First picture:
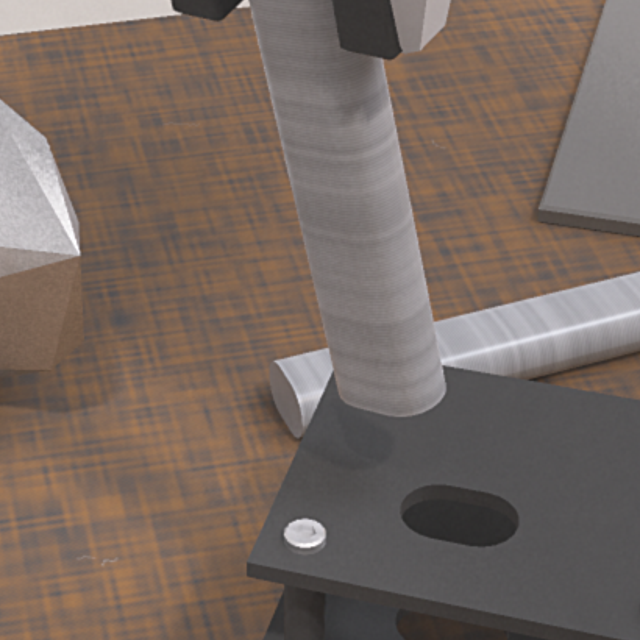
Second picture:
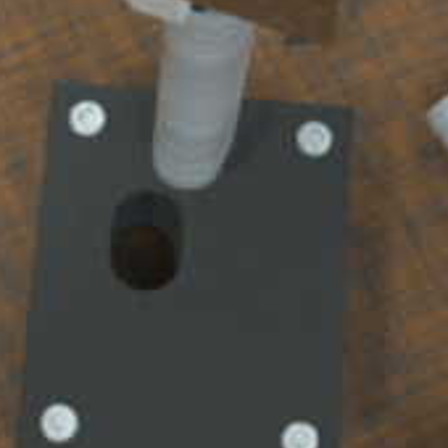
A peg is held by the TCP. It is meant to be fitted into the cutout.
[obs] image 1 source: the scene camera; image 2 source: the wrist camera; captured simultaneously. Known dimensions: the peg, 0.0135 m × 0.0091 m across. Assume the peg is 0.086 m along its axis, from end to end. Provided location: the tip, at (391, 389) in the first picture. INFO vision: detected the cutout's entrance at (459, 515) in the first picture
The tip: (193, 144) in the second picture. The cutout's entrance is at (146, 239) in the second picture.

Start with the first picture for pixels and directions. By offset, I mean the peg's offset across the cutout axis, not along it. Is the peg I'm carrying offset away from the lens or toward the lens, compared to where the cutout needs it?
It's offset away from the lens.

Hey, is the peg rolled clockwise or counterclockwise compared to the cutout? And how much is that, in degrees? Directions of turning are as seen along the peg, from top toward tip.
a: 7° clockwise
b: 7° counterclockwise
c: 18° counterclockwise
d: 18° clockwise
d

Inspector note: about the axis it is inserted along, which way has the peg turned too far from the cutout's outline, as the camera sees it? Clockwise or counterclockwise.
clockwise

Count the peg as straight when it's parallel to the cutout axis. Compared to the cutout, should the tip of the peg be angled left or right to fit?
Left.

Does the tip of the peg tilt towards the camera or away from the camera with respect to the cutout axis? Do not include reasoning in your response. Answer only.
Towards

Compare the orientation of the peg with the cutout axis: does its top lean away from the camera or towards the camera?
Away

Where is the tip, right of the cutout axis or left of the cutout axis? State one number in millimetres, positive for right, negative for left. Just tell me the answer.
-8.8

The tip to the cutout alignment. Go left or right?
Right

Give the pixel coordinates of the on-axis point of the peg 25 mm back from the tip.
(354, 211)

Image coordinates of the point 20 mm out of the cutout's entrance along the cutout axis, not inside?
(468, 384)

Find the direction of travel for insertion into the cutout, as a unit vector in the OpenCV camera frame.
[0.02, 0.79, 0.61]

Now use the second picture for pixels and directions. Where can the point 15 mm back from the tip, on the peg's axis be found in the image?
(202, 83)

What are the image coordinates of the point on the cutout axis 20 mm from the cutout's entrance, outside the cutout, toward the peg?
(153, 200)

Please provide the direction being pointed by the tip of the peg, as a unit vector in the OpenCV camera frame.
[-0.10, 0.46, 0.88]

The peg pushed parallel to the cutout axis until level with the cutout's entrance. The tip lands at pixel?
(187, 173)

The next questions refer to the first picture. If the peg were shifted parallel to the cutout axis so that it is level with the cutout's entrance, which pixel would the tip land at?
(388, 474)
